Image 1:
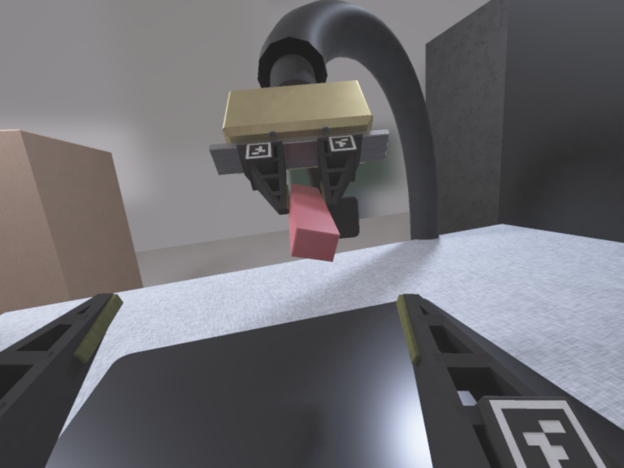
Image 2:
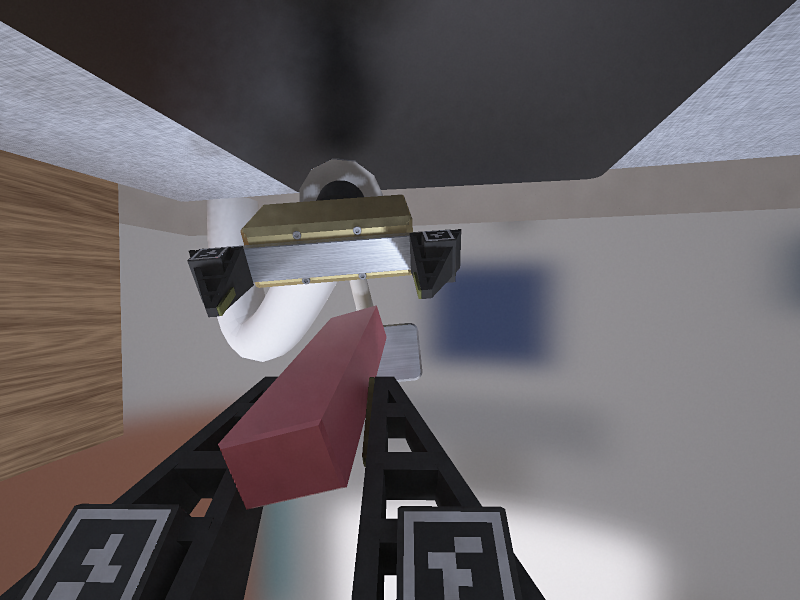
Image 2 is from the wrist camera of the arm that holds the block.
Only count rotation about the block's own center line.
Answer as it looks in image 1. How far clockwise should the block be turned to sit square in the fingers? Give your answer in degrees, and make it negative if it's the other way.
-16
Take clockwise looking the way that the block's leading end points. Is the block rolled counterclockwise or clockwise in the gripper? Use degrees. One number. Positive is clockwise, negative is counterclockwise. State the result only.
-16
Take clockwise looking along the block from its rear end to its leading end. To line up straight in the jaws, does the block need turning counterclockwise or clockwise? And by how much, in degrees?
16° clockwise
